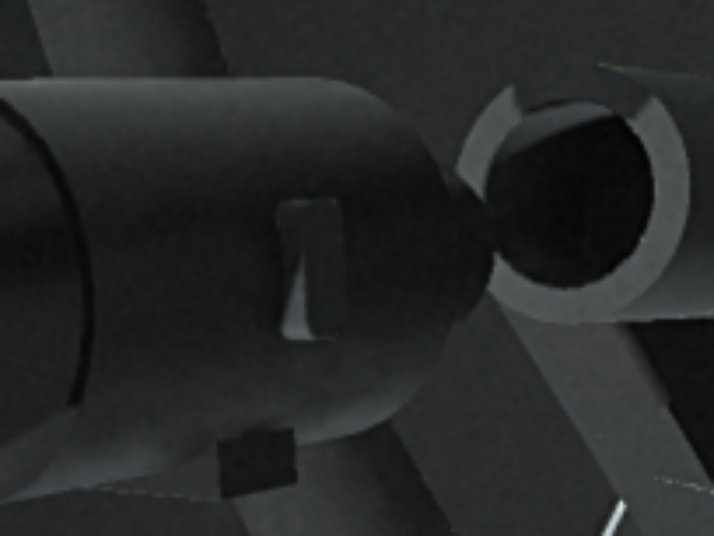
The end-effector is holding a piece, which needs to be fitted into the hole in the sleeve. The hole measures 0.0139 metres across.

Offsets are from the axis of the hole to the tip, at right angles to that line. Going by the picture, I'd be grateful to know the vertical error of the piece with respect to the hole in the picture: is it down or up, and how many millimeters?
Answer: Down, 4.0 mm
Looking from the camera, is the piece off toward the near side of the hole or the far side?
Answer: Far side
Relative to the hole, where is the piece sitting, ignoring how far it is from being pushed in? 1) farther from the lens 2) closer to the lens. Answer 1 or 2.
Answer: 1
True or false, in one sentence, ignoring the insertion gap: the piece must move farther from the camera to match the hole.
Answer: False, it must not move farther from the camera.
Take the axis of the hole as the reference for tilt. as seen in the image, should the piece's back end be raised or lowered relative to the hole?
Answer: it should be raised.
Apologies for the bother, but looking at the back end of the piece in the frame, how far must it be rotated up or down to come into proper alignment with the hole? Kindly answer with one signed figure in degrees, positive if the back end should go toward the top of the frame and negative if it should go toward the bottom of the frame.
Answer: +3°
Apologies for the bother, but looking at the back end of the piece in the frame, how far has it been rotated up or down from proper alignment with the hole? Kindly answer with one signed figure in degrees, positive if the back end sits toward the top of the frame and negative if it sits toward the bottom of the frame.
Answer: -3°
